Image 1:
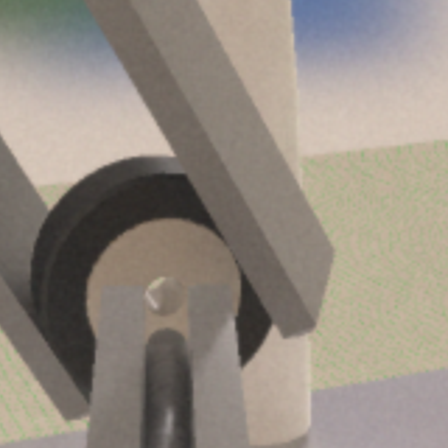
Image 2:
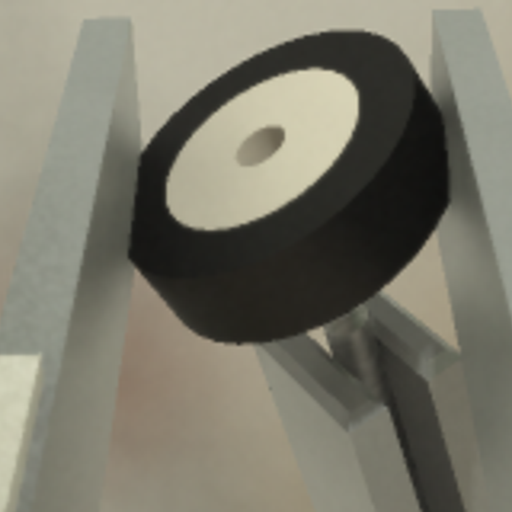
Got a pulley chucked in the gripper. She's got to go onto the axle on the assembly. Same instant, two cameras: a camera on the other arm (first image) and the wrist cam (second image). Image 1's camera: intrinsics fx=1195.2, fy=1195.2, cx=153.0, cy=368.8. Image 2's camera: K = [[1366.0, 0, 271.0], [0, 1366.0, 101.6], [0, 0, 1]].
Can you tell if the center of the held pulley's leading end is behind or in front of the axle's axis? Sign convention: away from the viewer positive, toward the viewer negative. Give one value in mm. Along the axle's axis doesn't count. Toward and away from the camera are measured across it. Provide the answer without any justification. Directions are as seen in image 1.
-0.2
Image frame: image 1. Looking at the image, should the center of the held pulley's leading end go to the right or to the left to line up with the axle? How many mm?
0.2 mm right
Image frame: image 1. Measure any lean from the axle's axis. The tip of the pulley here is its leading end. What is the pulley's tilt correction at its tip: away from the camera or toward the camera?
The tip needs 5° away from the camera.
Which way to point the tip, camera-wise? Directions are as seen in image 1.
Away from the camera.
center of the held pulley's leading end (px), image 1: [165, 296]
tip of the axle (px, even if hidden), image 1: [166, 342]
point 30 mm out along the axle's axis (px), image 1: [165, 256]
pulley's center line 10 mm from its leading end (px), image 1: [149, 274]
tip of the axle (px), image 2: [342, 310]
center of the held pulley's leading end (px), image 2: [310, 216]
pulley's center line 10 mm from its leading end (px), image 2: [267, 155]
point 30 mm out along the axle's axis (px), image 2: [275, 103]
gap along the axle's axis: 14.5 mm
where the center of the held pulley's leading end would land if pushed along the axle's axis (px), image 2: [341, 311]
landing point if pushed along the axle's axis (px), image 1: [165, 341]
